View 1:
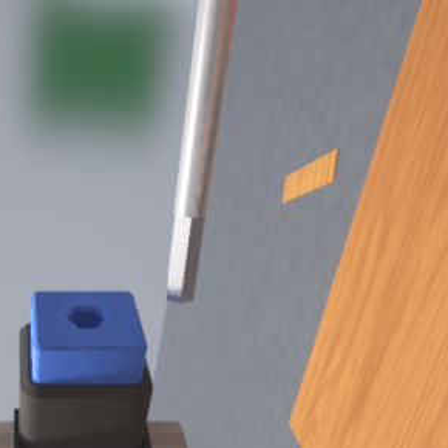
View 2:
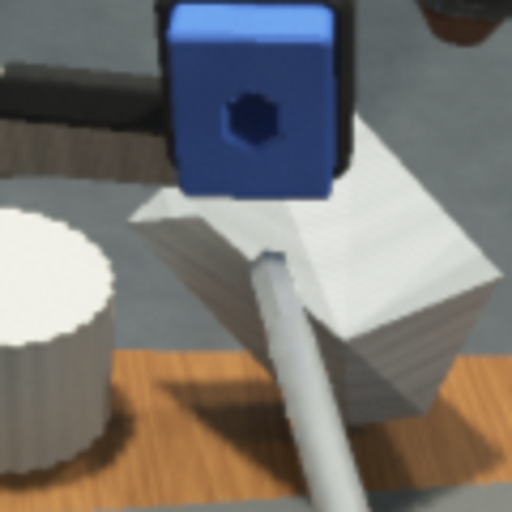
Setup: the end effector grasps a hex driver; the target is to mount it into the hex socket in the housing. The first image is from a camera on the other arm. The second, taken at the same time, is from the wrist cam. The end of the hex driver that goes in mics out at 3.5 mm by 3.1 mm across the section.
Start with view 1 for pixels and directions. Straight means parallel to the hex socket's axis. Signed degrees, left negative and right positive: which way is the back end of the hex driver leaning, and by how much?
-3°

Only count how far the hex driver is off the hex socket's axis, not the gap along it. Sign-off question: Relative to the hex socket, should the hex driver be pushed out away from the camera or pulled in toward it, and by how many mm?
In toward the camera, 4 mm

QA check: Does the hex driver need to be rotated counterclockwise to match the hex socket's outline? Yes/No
No

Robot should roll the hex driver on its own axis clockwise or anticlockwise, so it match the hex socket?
clockwise

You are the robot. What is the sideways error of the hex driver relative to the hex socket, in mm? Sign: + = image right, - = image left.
+10 mm

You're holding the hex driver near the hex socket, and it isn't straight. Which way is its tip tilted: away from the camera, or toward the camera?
toward

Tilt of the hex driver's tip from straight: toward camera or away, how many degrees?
Toward, 11°

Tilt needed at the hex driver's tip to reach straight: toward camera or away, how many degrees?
Away, 11°
